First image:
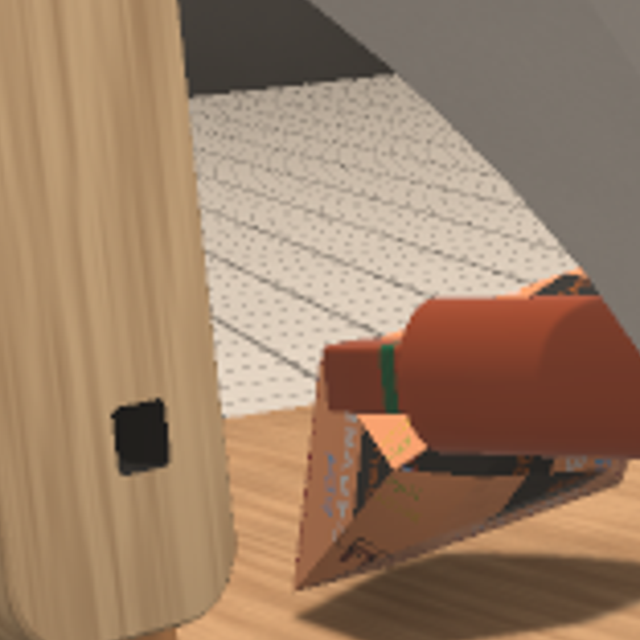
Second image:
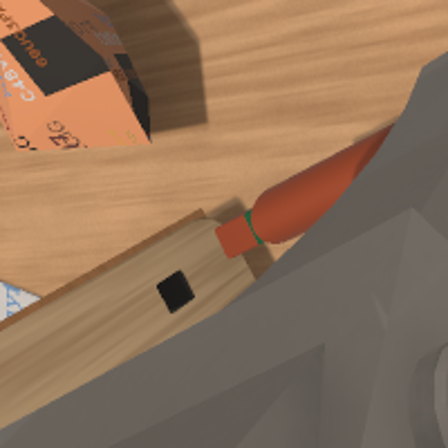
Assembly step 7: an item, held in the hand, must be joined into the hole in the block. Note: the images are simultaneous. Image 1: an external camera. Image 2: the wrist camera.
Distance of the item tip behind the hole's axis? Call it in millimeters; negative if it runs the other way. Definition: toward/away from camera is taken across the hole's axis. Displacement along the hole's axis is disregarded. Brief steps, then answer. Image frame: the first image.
The first image: tip at (348, 375), hole at (141, 437)
The second image: tip at (232, 237), hole at (176, 291)
Let g be the gap along the axis, d the offset away from the first image's camera, and s the offset downward in the first image
s ≈ -6.5 mm
In the first image it looks 17.7 mm out along the axis: 0.63 g + 0.78 d + 0.01 s = 17.7
In the second image it looks -3.5 mm across the axis (down is positive): -0.99 d + 0.11 s = -3.5
Solving: g = 24.7 mm, d = 2.8 mm
So: 2.8
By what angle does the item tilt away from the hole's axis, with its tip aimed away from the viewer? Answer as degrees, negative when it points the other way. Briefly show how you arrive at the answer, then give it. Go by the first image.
If it were straight, the item would be seen about 42° from end-on
It's seen about 40° from end-on
Its back end leans 42 - 40 = 2° toward the viewer, so its tip points away from the viewer
So: 2
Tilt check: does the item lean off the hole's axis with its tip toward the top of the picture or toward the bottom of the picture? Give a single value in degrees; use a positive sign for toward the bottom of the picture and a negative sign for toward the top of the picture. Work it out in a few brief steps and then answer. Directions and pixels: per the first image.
Tip at (348, 375)
30 mm back along its center line: (591, 377)
If it were straight, that would be at (601, 384)
The difference has a component of 7.2 px toward the top of the picture
At about 12.62 px/mm, that's 7.2 / 12.62 = 0.6 mm
Its back end leans asin(0.6 / 30) = 1° that way, so its tip points toward the bottom of the picture
So: 1
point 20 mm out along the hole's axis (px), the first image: (284, 446)
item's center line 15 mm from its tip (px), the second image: (292, 207)
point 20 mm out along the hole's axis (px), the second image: (246, 252)
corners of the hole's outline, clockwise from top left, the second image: (155, 285), (180, 268), (196, 297), (171, 315)
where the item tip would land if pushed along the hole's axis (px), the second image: (142, 288)
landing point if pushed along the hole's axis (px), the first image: (168, 368)
